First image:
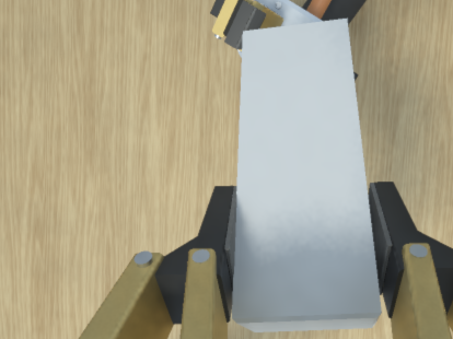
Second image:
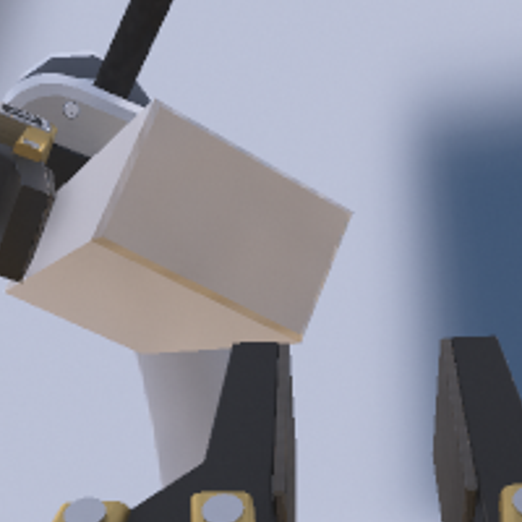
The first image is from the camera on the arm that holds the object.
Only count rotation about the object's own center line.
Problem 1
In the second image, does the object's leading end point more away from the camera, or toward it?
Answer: Toward
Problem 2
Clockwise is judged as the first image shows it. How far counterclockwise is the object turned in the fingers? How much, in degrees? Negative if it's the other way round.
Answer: 7
